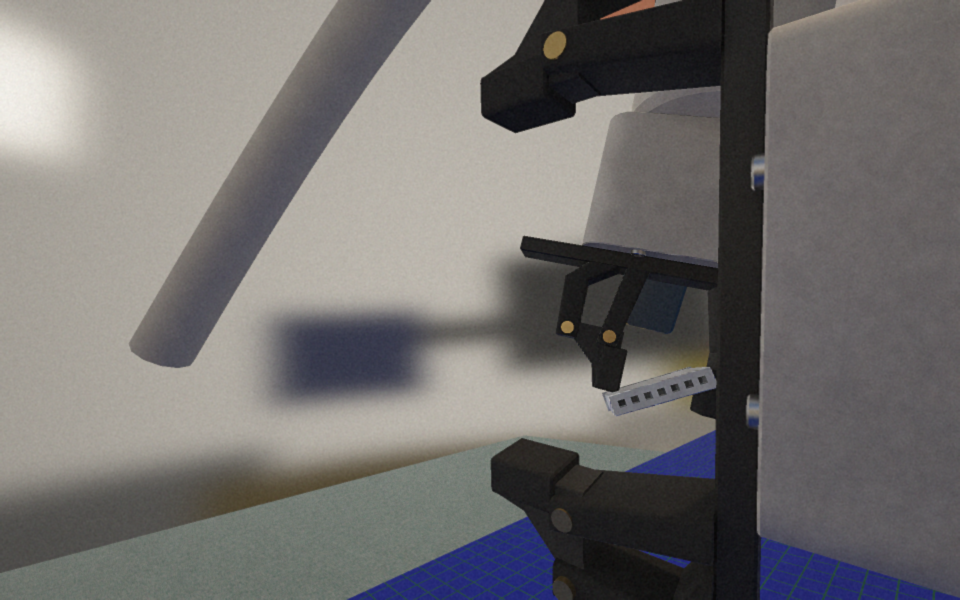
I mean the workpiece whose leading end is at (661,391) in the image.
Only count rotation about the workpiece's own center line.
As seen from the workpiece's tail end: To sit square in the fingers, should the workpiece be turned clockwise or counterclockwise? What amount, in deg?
31.7° counterclockwise
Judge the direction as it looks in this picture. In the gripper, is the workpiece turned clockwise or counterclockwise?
counterclockwise
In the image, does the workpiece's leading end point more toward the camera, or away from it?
toward
